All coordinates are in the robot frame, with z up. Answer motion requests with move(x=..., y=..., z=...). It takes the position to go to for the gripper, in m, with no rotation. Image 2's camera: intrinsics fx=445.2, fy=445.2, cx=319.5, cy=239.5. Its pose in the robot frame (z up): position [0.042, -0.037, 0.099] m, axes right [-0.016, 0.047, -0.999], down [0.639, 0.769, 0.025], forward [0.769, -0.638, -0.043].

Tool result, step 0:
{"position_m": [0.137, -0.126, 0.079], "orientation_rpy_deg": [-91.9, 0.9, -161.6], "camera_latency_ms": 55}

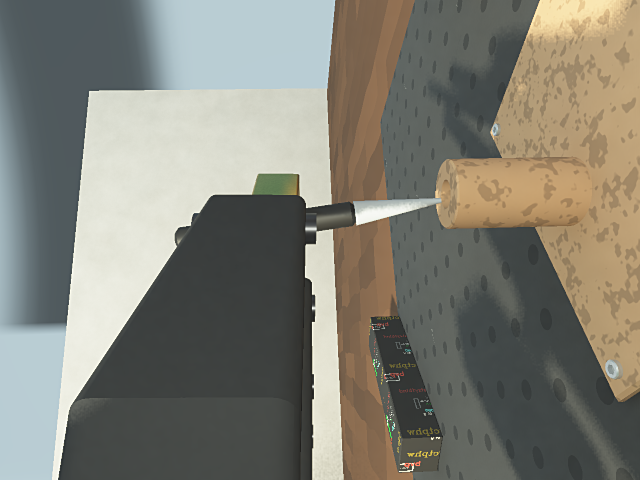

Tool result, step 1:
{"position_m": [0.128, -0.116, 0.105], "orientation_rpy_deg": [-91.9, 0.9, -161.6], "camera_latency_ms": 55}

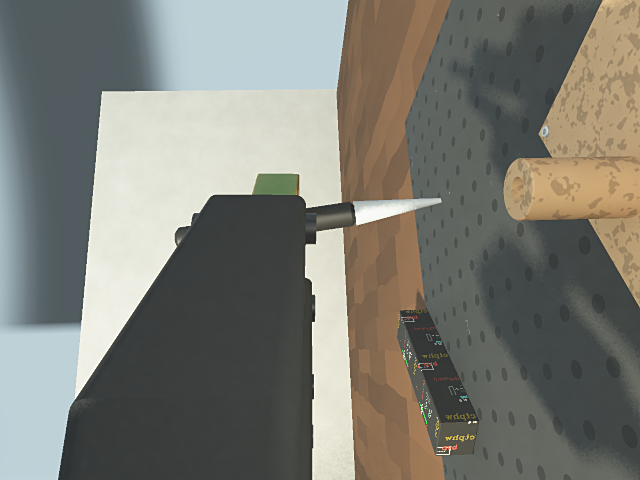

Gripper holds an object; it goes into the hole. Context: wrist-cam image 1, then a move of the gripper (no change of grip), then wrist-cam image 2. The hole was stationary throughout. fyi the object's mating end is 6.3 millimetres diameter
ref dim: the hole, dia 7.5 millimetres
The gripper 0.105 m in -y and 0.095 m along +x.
move(x=0.223, y=-0.221, z=0.105)
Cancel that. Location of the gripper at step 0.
[0.137, -0.126, 0.079]
